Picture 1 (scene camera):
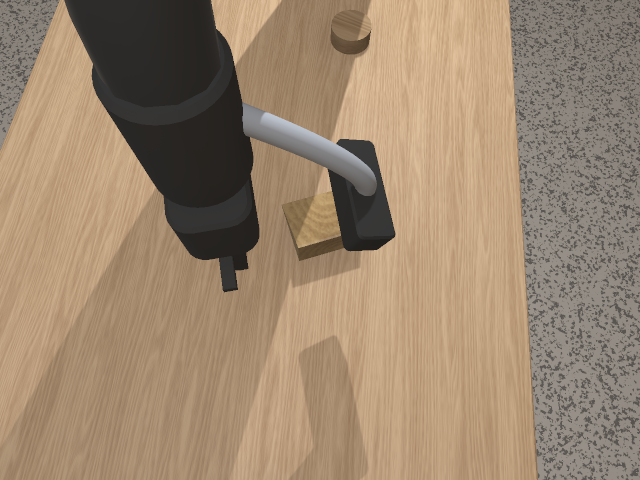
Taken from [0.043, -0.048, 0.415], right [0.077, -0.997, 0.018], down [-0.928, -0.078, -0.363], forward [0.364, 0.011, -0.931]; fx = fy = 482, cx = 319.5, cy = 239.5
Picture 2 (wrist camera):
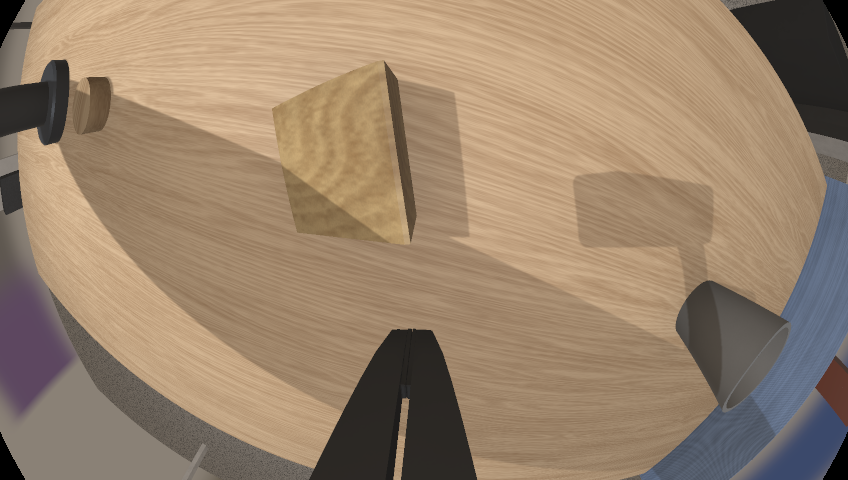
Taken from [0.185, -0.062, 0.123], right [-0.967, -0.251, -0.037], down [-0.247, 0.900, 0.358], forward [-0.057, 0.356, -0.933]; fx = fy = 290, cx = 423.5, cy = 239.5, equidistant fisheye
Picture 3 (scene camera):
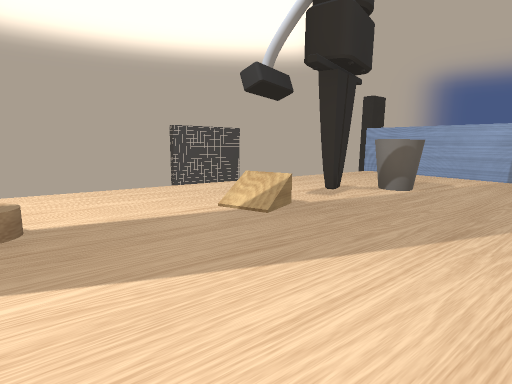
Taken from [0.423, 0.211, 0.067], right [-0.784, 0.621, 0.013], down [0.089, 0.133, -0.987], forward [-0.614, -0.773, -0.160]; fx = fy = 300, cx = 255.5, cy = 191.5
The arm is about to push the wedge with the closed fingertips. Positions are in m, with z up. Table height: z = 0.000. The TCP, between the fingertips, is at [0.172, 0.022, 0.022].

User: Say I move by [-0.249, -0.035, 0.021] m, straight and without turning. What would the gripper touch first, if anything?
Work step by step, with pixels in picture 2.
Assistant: Path of the gripper's tip: [412, 335] to [747, 345]
Height above the table: 0.022 m to 0.043 m
After 0.160 m, a finger hits the cup at [731, 391].
Answer: The cup

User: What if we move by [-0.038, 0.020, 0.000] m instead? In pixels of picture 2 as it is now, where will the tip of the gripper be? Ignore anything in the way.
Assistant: [476, 378]

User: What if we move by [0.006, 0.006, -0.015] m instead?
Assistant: [401, 322]

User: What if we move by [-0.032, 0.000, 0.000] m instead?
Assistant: [479, 348]

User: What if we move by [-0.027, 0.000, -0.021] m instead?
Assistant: [466, 319]

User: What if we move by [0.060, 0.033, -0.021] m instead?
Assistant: [301, 325]

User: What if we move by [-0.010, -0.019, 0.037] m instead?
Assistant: [447, 373]
